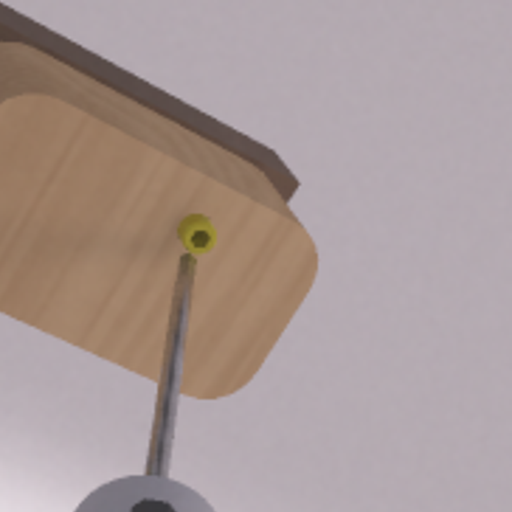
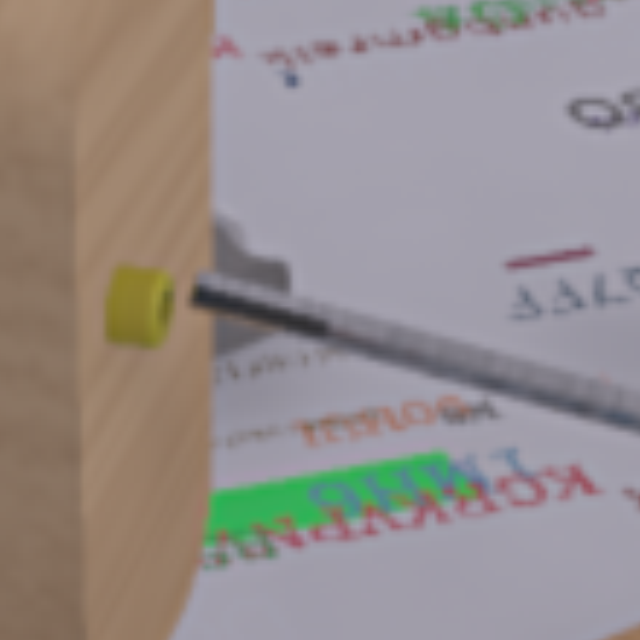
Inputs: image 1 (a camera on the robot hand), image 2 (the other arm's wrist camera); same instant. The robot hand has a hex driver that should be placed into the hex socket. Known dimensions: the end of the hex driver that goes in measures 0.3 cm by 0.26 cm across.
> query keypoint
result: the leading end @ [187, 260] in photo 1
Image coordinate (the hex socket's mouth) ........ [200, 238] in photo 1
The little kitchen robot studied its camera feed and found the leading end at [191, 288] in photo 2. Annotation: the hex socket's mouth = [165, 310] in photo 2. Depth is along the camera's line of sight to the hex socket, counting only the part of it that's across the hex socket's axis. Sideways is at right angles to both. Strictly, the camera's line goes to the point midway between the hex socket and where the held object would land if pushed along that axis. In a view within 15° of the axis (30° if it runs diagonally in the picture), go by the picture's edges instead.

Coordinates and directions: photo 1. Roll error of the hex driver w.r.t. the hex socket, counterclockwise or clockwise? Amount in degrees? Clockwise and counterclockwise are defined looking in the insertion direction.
Can't tell exactly from this view: probably between 6 degrees clockwise and 28 degrees counterclockwise. A closer look or another angle would help.

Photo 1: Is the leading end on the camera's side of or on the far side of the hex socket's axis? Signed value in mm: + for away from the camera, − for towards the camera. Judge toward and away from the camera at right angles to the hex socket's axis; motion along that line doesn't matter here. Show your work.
Photo 1: leading end at [187, 260], hex socket at [200, 238]
Photo 2: leading end at [191, 288], hex socket at [165, 310]
Let g be the gap along the axis, d the offset away from photo 1's camera, and s the offset to the right in photo 1
s ≈ -3.5 mm
In photo 1 it looks 1.9 mm out along the axis: 0.44 g + 0.9 d + 0.01 s = 1.9
In photo 2 it looks 1.6 mm out along the axis: 0.97 g - 0.24 s = 1.6
Solving: g = 0.8 mm, d = 1.8 mm
Answer: +1.8

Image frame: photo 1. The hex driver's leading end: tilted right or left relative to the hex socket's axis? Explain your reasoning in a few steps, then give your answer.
Leading end at [187, 260]
50 mm back along its center line: [166, 405]
If it were straight, that would be at [271, 405]
The difference has a component of 89.7 px left
At about 7.47 px/mm, that's 89.7 / 7.47 = 12.0 mm
Its back end leans asin(12.0 / 50) = 14° that way, so its leading end points right
Answer: right

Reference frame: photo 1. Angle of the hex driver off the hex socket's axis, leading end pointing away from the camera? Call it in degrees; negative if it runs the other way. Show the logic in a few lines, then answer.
Leading end at [187, 260]
50 mm back along its center line: [166, 405]
If it were straight, that would be at [271, 405]
The difference has a component of 45.4 px towards the camera
At about 6.39 px/mm, that's 45.4 / 6.39 = 7.1 mm
Its back end leans asin(7.1 / 50) = 8° that way, so its leading end points away from the camera
Answer: +8
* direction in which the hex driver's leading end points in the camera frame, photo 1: [-0.01, -0.44, 0.90]
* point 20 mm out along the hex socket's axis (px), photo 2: [447, 347]
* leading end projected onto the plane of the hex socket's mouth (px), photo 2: [180, 287]
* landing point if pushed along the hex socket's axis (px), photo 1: [186, 258]
